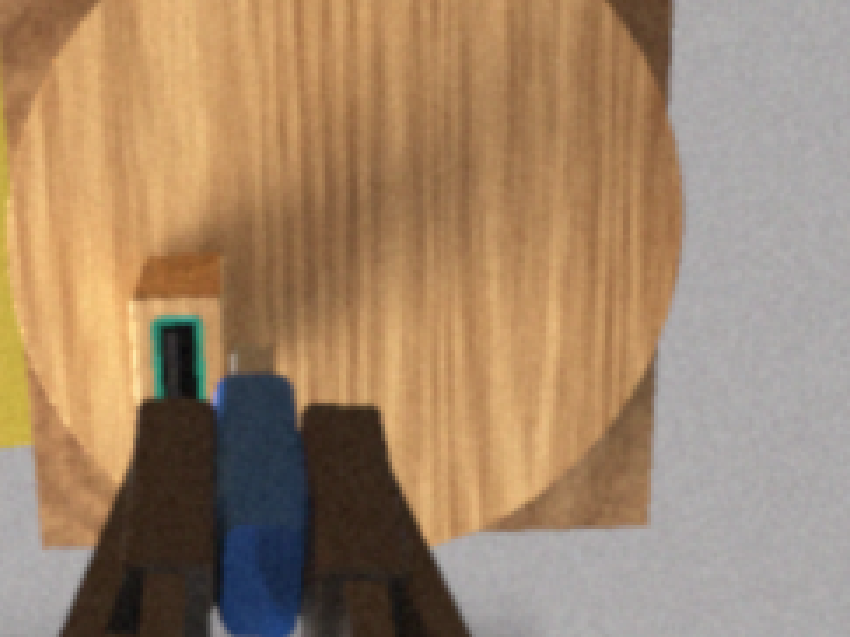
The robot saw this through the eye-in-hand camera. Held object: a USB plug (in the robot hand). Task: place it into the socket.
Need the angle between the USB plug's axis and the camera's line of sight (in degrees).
23 degrees
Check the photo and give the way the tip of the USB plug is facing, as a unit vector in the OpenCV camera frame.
[0.04, -0.43, 0.90]
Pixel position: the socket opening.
[179, 370]
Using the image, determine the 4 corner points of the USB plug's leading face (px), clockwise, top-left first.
[233, 342], [272, 343], [267, 436], [229, 435]
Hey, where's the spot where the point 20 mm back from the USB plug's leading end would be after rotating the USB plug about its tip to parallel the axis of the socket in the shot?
[253, 438]
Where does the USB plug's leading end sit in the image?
[250, 390]
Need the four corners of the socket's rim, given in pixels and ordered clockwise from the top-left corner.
[158, 323], [195, 321], [200, 415], [163, 417]
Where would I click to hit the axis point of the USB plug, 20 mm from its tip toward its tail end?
[255, 463]
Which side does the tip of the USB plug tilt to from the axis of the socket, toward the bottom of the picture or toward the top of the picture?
Up
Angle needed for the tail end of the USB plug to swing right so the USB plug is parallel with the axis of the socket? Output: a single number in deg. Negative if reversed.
-1
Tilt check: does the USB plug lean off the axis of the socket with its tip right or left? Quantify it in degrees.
Left, 1 degree
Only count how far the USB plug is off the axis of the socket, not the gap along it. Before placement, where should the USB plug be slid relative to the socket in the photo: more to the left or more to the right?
It should be slid more to the left.
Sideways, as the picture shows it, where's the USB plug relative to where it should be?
Too far right
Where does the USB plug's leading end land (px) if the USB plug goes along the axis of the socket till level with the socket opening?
[249, 367]
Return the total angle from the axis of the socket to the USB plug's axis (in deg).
8 degrees
